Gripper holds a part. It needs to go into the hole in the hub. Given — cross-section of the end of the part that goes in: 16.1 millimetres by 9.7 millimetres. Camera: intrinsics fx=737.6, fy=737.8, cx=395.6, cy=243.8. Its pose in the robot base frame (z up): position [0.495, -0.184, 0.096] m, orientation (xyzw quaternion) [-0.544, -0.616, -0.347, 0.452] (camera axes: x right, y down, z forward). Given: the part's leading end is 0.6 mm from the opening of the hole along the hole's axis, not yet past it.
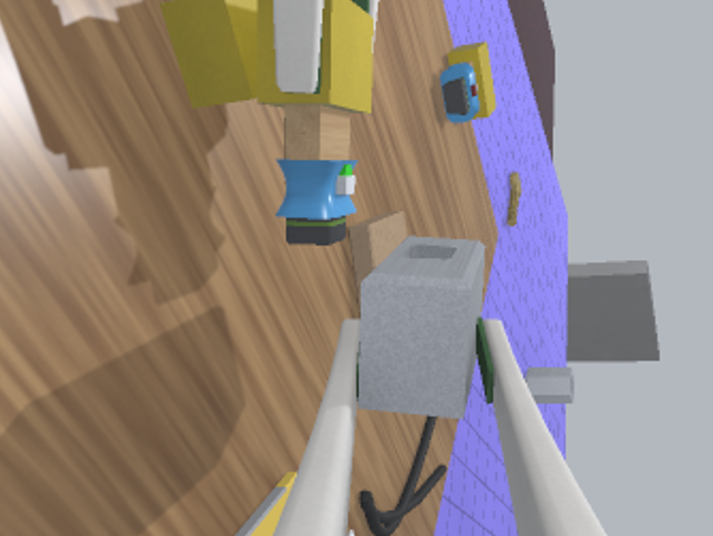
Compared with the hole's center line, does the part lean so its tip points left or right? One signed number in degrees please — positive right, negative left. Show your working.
Tip at (317, 241)
30 mm back along its center line: (319, 104)
If it were straight, that would be at (319, 104)
The difference has a component of 1.1 px left
At about 4.61 px/mm, that's 1.1 / 4.61 = 0.2 mm
Its tail end leans asin(0.2 / 30) = 0° that way
So: 0

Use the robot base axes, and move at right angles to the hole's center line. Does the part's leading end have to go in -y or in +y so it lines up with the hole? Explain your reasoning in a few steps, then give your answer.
Move right ≈ 24.9 mm, along [0.02, 0.39, 0.92]
Move away from the camera ≈ -5.8 mm, along [-0.35, 0.87, -0.36]
y: 24.9 × 0.39 + -5.8 × 0.87 = 4.7 mm
So: +y

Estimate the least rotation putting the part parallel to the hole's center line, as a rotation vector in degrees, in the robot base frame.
[0, 2, 3]

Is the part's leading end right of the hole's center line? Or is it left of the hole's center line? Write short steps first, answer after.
Tip at (317, 241), hole at (430, 251)
Gap along the axis ≈ 0.6 mm
Pushed straight in, it lands at (317, 243)
Its miss has a component of 112.8 px left
Scale that way ≈ 4.54 px/mm
Offset = 112.8 / 4.54 = 24.8 mm
So: left

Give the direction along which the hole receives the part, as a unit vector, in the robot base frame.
[0.94, 0.31, -0.16]

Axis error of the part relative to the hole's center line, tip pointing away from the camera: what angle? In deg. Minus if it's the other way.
-3

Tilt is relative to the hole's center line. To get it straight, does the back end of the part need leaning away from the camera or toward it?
Toward the camera

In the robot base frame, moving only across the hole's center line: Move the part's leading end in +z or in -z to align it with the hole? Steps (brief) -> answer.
Move right ≈ 24.9 mm, along [0.02, 0.39, 0.92]
Move away from the camera ≈ -5.8 mm, along [-0.35, 0.87, -0.36]
z: 24.9 × 0.92 + -5.8 × -0.36 = 25.0 mm
So: +z

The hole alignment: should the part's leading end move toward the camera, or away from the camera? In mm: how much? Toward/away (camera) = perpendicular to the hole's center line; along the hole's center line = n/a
Unclear from this view: somewhere between 13.0 mm toward and 3.0 mm toward. A closer look or another angle would help.

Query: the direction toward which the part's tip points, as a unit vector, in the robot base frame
[0.95, 0.27, -0.13]

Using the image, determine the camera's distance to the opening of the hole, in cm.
16.0 cm

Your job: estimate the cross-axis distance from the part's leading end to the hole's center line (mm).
25.5
